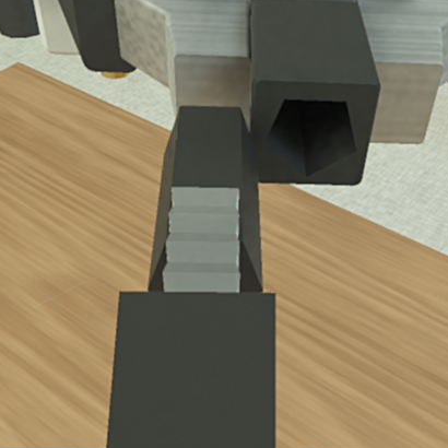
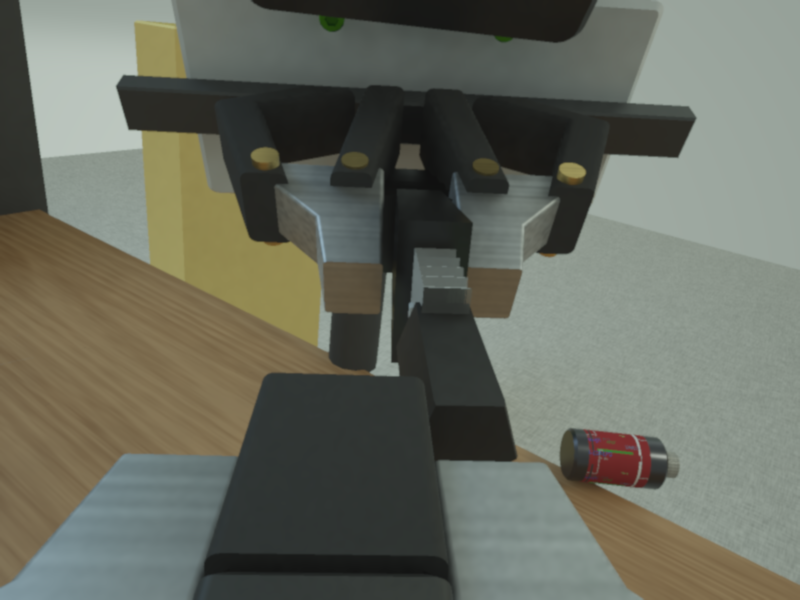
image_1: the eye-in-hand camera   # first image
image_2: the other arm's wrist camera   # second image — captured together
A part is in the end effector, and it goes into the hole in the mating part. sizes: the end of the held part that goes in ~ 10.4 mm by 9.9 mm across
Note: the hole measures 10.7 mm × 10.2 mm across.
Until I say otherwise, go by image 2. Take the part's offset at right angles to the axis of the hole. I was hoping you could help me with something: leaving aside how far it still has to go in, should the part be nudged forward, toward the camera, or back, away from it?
forward
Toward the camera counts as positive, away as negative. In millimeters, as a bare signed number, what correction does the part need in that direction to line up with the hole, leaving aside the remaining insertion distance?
1.8
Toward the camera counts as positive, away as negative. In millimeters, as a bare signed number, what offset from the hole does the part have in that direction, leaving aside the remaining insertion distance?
-1.8
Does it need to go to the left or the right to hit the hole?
left
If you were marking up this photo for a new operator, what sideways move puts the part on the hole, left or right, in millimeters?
Left, 10.9 mm
